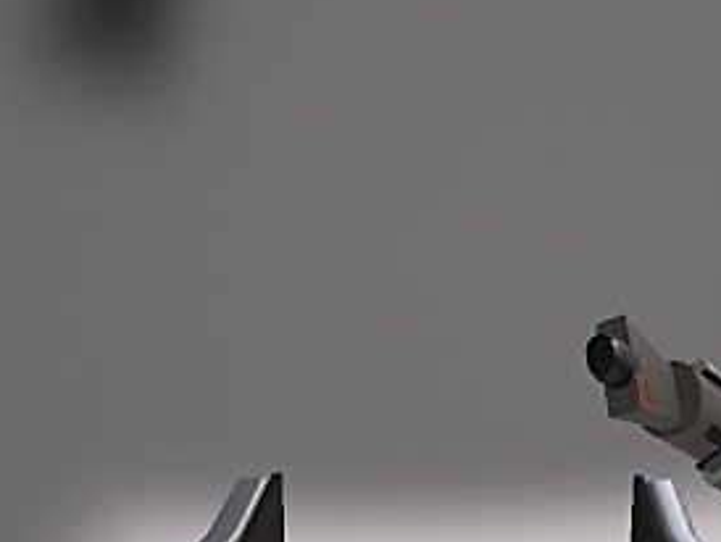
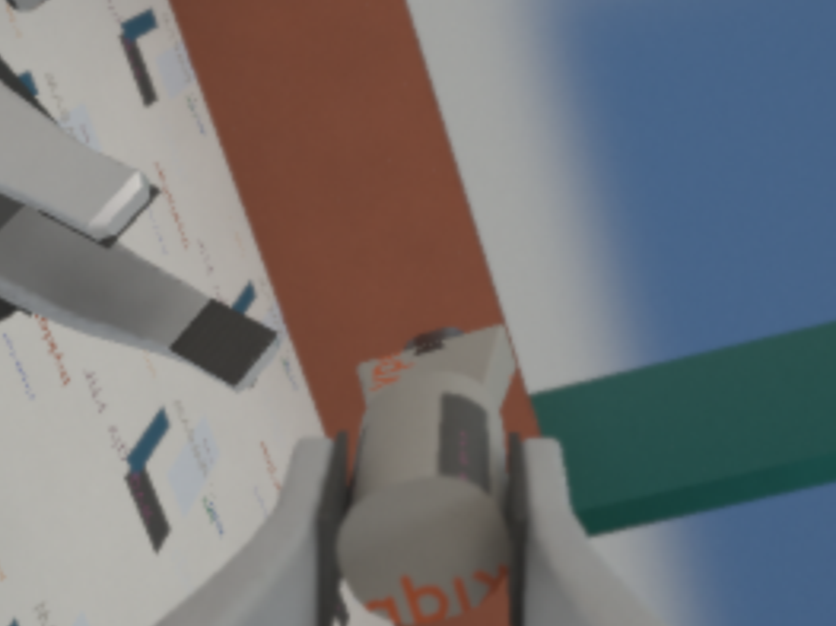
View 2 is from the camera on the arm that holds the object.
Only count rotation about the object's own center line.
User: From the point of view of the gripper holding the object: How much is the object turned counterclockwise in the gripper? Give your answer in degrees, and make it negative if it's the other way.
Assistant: 17.4
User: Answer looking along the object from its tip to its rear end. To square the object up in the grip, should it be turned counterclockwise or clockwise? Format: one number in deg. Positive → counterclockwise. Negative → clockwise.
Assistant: 17.4
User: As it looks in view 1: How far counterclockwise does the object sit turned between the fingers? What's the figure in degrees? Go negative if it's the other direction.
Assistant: -17.4
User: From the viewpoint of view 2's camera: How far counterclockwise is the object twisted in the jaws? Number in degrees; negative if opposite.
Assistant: 17.4
